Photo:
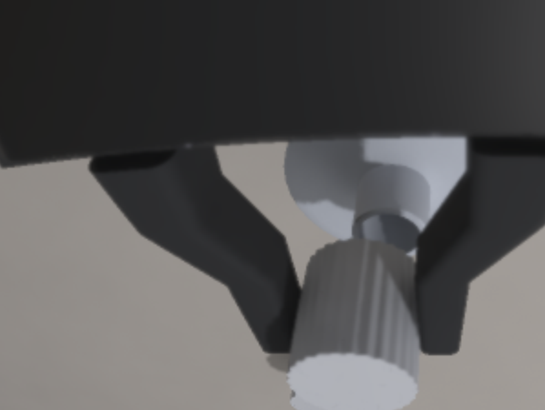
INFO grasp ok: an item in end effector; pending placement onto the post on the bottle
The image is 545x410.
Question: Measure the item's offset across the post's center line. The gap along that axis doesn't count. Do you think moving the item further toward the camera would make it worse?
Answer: Yes
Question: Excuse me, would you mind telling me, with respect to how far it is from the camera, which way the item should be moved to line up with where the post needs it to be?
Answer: Farther from the camera
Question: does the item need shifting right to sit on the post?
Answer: yes
